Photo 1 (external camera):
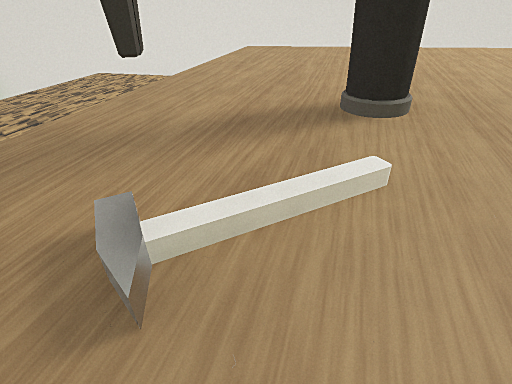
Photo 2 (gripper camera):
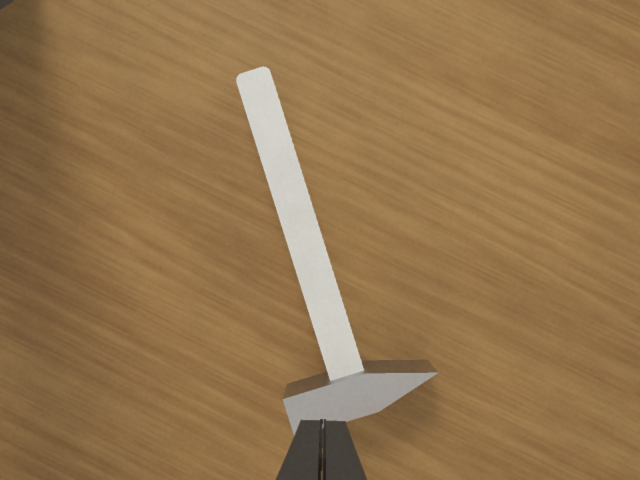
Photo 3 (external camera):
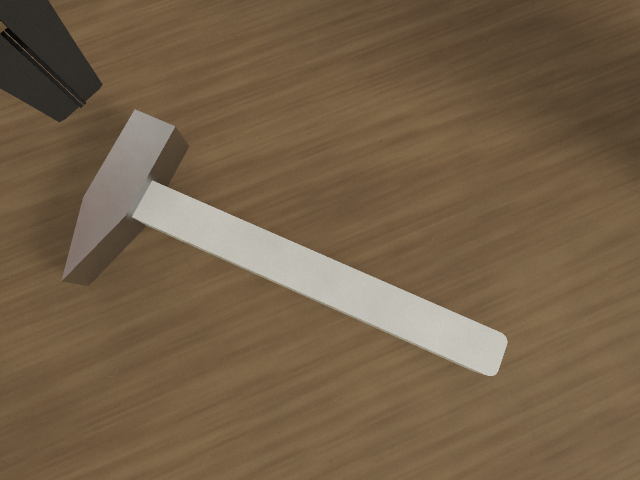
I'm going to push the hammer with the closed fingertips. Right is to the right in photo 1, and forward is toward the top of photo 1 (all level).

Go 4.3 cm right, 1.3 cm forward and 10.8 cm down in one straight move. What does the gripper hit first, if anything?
The hammer
